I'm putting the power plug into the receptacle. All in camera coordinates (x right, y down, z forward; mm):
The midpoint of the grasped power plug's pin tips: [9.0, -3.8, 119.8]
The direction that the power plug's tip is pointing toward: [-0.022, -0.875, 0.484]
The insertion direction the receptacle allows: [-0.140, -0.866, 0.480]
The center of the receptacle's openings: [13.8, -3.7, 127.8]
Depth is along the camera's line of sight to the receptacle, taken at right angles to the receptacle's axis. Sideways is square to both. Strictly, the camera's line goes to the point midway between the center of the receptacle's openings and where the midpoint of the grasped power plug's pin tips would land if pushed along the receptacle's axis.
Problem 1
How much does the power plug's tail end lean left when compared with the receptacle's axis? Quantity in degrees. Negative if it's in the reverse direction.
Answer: +6.7
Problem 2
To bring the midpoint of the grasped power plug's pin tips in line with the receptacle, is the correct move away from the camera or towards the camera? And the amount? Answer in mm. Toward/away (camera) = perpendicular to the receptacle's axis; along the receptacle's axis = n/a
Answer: 7.9 mm away
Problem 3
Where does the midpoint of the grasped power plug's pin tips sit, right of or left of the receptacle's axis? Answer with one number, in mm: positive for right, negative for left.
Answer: -3.9
